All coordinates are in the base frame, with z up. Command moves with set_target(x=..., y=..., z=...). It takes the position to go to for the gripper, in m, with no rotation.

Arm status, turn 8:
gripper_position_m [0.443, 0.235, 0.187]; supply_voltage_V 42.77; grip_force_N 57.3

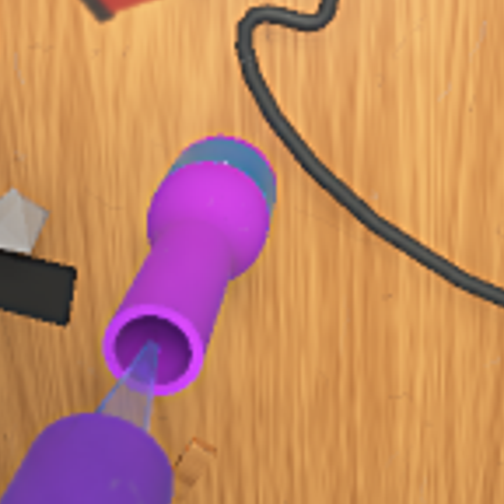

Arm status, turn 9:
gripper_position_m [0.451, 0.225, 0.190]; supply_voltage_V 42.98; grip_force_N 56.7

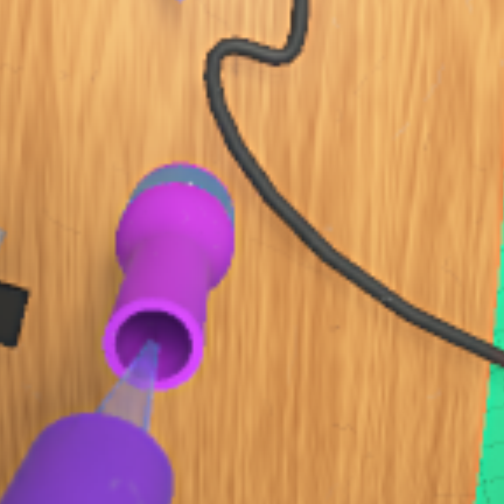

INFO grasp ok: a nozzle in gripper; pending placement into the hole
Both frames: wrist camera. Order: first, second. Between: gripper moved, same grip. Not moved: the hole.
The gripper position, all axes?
[0.451, 0.225, 0.190]

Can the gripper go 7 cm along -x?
set_target(x=0.381, y=0.225, z=0.190)
